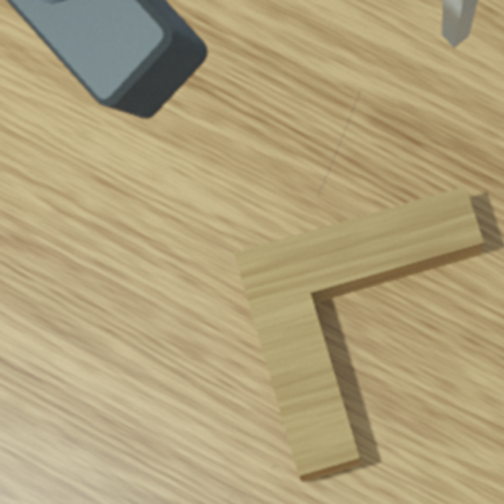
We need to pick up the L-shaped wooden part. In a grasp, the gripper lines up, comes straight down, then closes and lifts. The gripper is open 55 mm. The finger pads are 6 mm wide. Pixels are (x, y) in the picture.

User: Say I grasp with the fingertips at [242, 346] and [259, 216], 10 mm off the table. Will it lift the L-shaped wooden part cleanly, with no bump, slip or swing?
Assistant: No
